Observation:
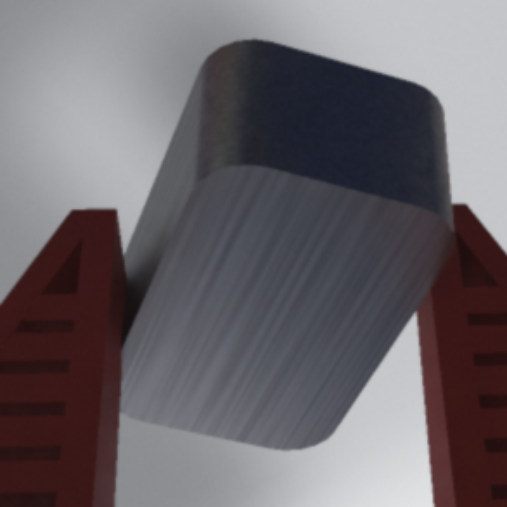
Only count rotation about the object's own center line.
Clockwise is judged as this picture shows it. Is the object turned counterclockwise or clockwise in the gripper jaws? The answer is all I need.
Clockwise
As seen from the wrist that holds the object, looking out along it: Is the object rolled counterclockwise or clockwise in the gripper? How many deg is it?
20 degrees clockwise
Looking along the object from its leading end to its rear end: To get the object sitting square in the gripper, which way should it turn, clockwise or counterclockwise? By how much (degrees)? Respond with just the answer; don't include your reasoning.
20 degrees clockwise
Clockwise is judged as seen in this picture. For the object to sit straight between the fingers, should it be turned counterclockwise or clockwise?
Counterclockwise
